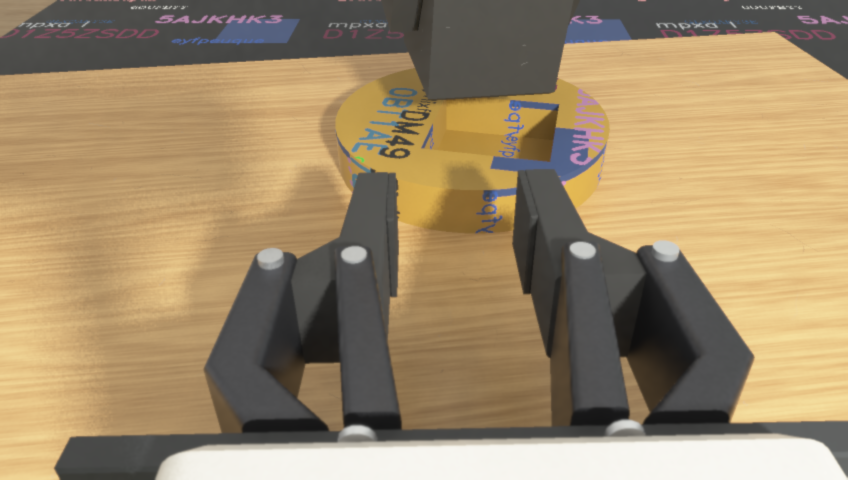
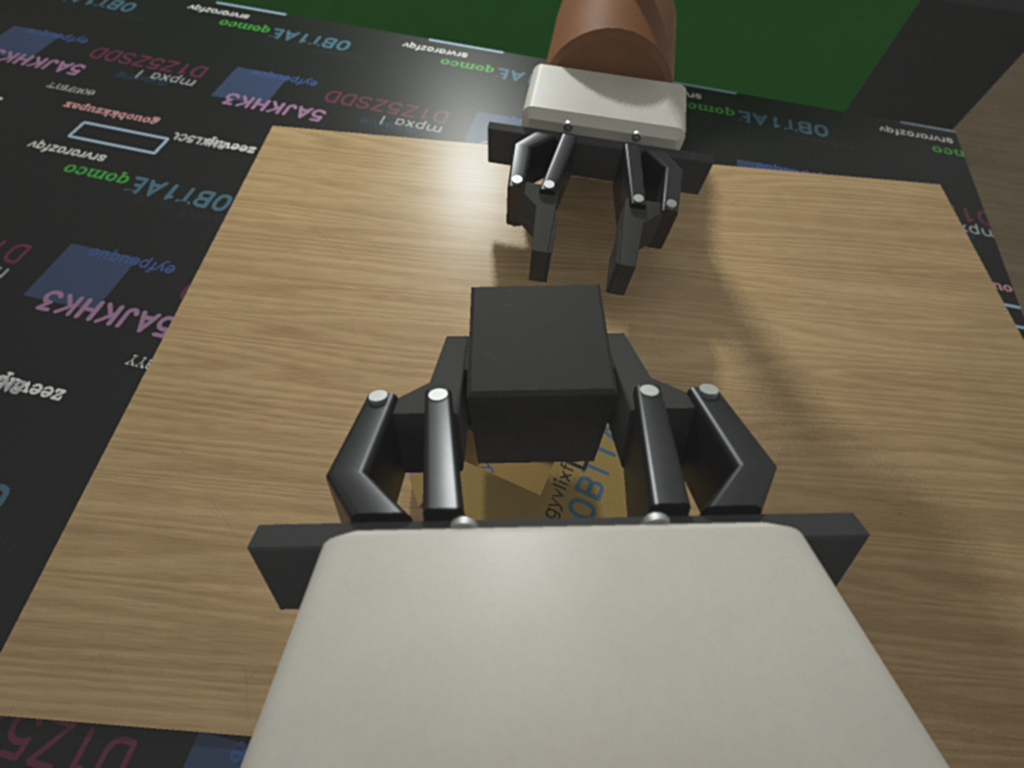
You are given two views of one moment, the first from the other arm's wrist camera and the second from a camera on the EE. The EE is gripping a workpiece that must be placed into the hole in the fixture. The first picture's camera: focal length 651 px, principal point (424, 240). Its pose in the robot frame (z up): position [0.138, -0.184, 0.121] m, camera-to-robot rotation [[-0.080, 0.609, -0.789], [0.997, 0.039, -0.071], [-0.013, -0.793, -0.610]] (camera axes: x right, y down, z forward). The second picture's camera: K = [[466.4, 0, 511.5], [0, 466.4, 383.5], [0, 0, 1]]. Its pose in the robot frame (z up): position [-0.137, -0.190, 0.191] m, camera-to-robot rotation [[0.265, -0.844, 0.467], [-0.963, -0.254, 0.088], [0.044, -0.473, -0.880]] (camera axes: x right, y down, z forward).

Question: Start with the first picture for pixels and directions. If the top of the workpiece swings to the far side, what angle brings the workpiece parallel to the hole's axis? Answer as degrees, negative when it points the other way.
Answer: 3
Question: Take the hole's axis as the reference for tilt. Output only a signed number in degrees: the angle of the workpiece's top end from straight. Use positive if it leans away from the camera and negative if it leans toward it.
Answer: -3
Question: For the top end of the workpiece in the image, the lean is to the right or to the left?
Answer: right
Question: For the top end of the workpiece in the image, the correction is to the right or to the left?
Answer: left
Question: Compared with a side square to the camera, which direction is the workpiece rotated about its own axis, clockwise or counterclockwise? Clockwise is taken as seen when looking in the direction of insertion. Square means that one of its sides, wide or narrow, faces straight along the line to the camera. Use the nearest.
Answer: counterclockwise
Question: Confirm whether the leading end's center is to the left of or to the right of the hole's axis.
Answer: left
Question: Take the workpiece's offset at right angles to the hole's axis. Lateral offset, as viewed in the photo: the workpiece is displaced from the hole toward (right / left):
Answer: Left
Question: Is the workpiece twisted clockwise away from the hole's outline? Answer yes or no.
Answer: No
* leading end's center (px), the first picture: (474, 68)
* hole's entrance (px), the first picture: (493, 125)
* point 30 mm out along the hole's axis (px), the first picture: (498, 38)
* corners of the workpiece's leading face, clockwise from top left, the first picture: (407, 45), (512, 41), (548, 93), (430, 100)
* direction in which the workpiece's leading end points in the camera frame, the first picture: [-0.05, 0.75, 0.66]
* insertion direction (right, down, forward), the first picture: [0.01, 0.79, 0.61]
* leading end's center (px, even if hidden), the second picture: (533, 413)
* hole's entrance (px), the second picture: (512, 428)
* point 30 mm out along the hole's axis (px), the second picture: (516, 394)
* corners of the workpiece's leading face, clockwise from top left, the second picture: (483, 372), (579, 370), (589, 459), (481, 461)
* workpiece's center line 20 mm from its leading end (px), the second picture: (535, 384)
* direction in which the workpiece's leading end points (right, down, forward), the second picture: [0.01, 0.54, 0.84]
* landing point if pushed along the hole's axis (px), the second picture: (529, 433)
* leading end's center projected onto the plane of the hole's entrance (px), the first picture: (472, 123)
